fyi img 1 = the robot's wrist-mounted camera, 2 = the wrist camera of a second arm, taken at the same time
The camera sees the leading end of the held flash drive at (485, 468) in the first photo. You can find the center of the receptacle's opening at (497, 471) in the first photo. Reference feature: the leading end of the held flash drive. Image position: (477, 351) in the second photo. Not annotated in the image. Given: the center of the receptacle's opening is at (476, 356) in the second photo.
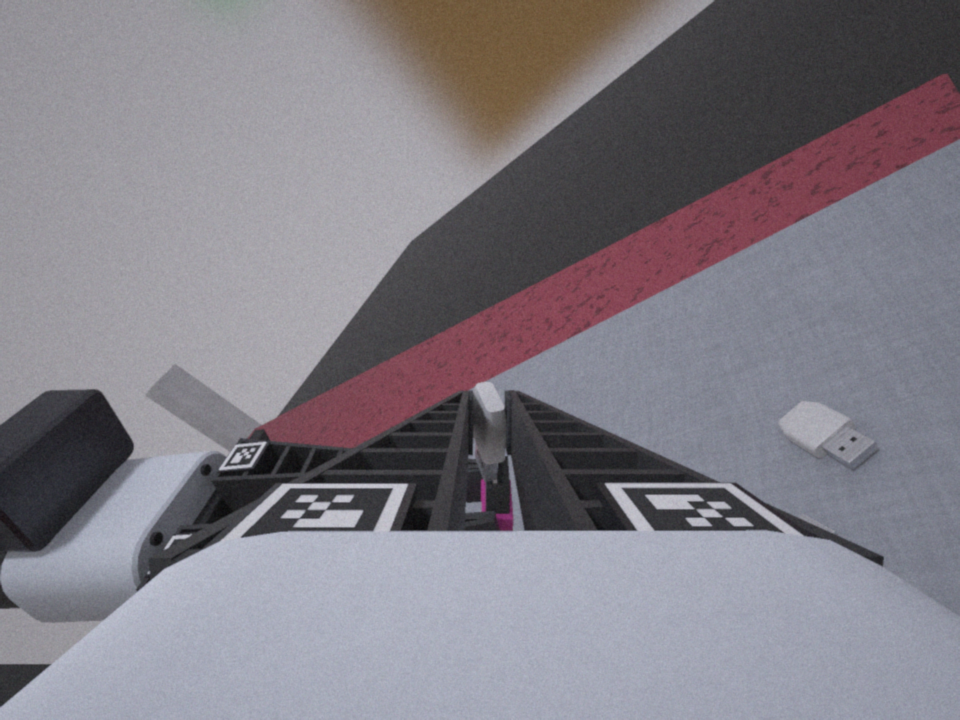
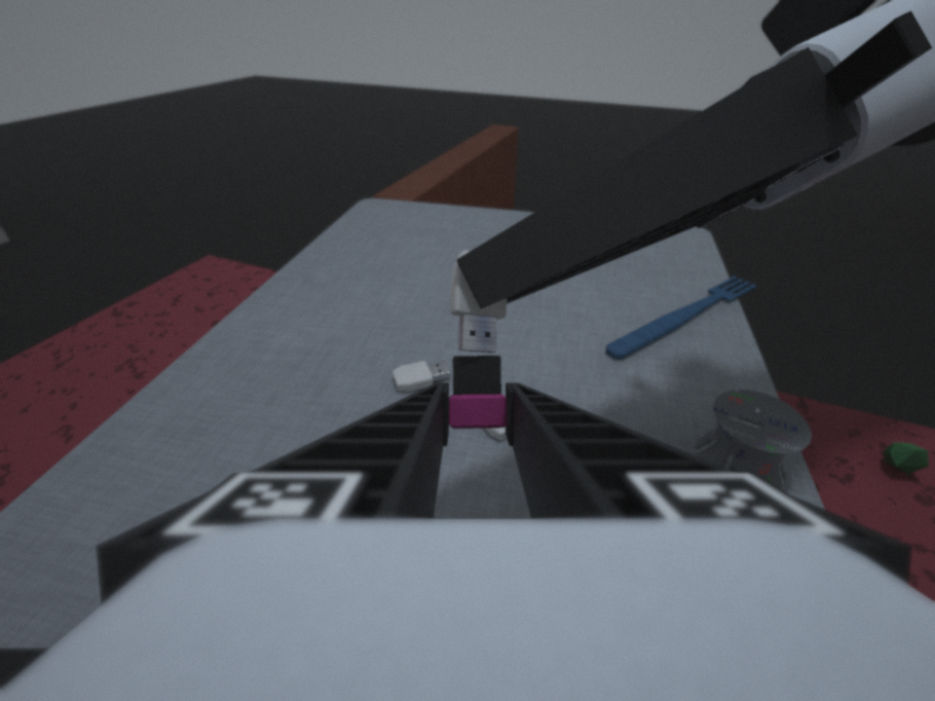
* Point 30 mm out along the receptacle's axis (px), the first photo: (499, 403)
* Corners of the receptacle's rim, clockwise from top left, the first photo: (490, 458), (503, 458), (505, 484), (490, 484)
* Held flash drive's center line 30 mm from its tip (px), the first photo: (489, 403)
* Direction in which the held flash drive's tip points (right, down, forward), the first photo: [-0.03, 0.81, 0.59]
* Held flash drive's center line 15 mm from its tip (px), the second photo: (478, 307)
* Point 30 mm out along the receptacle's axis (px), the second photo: (474, 269)
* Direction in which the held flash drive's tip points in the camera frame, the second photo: [-0.04, 0.99, -0.11]
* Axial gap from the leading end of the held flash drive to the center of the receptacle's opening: 1.3 mm
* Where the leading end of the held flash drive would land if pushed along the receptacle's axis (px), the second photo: (477, 355)
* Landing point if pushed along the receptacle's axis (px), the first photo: (485, 470)

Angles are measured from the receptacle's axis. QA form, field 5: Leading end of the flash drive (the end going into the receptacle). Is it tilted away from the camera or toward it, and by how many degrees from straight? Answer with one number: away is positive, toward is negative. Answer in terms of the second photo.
-2°

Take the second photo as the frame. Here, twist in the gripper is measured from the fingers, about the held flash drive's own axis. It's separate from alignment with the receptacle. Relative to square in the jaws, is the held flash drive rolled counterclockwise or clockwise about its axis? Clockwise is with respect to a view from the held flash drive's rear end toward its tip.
Counterclockwise

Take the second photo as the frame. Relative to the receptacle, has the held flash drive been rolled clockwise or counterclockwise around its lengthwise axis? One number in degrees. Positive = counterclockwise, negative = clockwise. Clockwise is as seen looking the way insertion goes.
17

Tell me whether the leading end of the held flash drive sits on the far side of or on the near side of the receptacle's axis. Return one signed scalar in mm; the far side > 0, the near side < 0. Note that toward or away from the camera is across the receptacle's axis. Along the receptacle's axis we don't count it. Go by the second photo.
-4.2

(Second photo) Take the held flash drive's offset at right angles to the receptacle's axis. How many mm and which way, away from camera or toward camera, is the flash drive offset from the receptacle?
4.2 mm toward the camera.

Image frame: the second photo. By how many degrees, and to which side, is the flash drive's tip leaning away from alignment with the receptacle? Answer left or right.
3 degrees, left

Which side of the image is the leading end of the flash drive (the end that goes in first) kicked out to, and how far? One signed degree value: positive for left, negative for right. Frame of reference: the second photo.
3°

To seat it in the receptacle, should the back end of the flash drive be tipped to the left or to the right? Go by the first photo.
left
